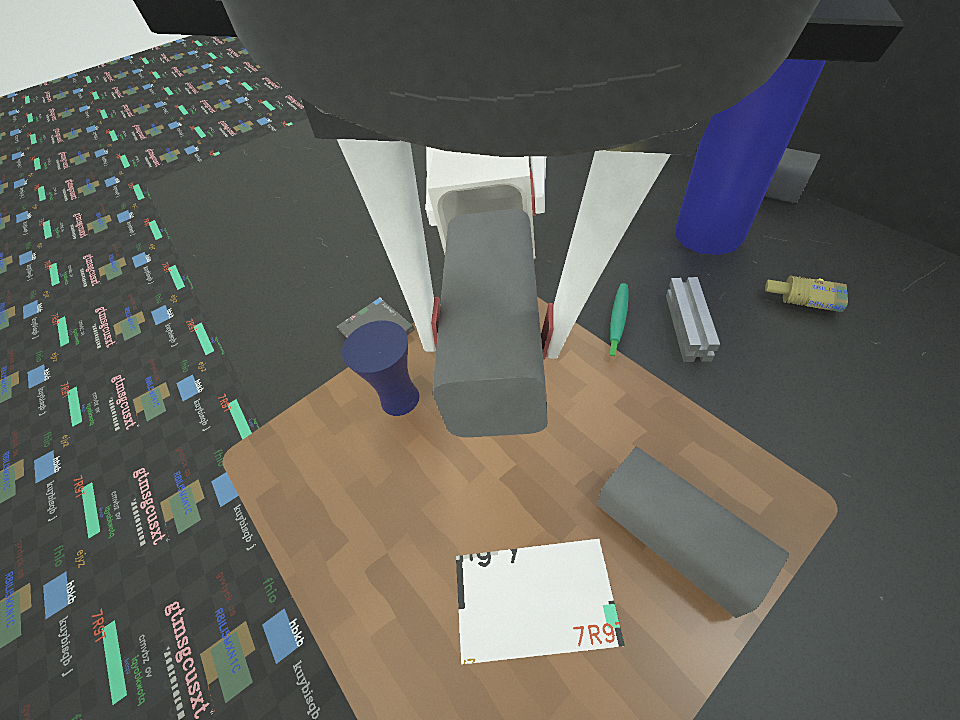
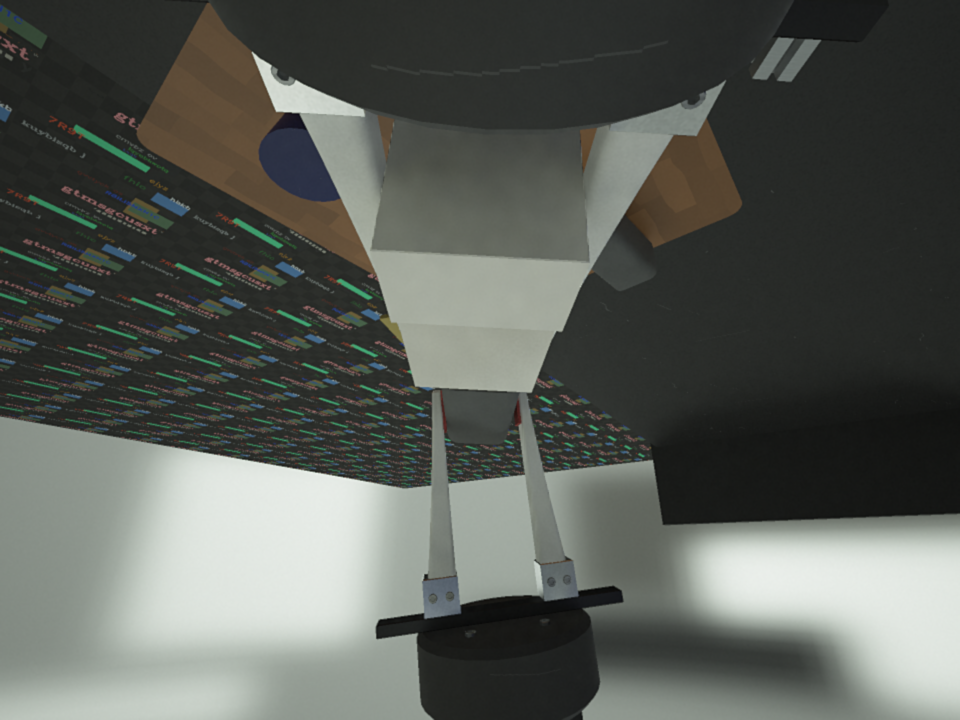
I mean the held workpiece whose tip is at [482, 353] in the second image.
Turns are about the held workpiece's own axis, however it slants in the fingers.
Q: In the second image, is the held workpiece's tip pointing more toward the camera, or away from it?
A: toward
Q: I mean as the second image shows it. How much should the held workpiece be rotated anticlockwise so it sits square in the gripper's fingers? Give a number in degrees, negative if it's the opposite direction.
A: +9
